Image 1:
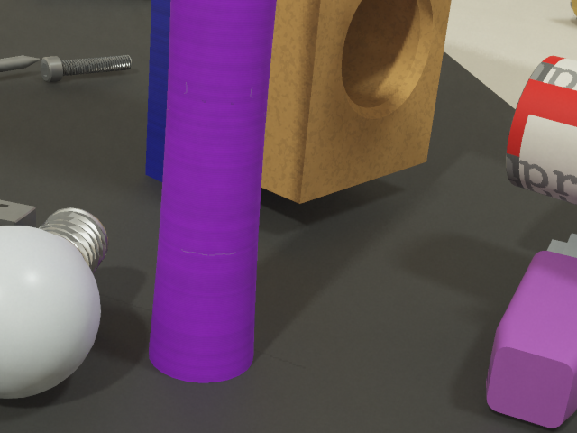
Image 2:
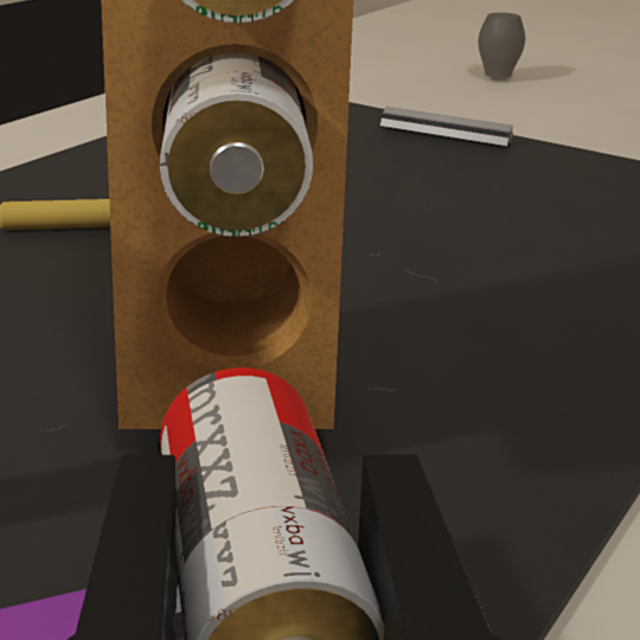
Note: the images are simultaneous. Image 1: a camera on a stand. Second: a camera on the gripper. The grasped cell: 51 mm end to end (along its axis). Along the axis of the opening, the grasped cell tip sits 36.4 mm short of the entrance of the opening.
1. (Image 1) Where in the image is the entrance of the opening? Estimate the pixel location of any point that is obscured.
[389, 47]
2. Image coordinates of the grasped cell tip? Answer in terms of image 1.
[533, 121]
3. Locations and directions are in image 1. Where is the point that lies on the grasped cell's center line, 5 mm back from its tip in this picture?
[558, 127]
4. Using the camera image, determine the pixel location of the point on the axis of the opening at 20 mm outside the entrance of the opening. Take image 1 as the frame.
[468, 68]
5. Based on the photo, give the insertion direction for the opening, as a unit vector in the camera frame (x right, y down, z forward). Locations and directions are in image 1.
[-0.73, -0.32, 0.60]
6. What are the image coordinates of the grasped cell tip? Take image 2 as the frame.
[235, 431]
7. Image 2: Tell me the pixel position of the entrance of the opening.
[233, 301]
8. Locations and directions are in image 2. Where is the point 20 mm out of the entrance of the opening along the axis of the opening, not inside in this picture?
[235, 351]
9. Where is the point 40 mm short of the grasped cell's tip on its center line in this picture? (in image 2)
[276, 603]
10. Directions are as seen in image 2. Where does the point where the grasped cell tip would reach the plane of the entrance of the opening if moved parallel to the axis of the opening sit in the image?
[232, 329]
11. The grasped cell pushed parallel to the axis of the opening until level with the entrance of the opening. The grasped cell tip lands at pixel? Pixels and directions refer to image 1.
[385, 76]
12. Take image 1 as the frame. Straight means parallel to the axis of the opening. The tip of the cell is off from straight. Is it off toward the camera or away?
toward
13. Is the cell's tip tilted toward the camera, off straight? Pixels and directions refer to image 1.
Yes.
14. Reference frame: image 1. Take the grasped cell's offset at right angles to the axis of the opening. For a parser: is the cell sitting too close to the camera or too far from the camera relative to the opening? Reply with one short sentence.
It is too far from the camera.
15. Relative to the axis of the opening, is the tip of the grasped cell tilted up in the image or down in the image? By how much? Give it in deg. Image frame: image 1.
down, 1°
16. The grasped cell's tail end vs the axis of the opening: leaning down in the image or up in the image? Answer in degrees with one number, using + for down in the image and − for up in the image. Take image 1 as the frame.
-1
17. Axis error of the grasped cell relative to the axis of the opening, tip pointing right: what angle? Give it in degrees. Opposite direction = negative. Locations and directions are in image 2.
-7
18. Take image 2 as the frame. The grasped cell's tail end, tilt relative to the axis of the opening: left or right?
right
